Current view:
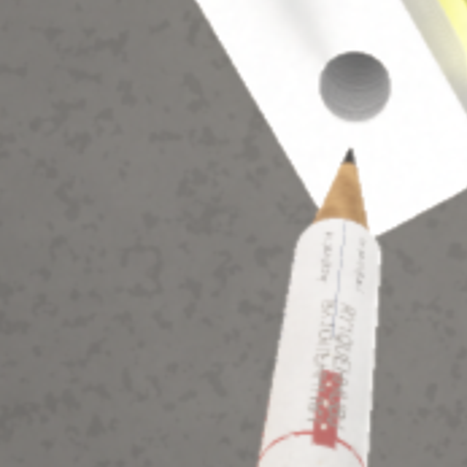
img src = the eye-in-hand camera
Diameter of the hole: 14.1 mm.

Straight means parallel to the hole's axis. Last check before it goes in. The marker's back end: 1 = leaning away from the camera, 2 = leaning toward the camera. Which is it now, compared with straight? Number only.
1

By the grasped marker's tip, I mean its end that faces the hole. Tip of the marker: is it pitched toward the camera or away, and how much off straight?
Toward, 9°

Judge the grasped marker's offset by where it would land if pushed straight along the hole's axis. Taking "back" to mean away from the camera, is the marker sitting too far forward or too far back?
too far back
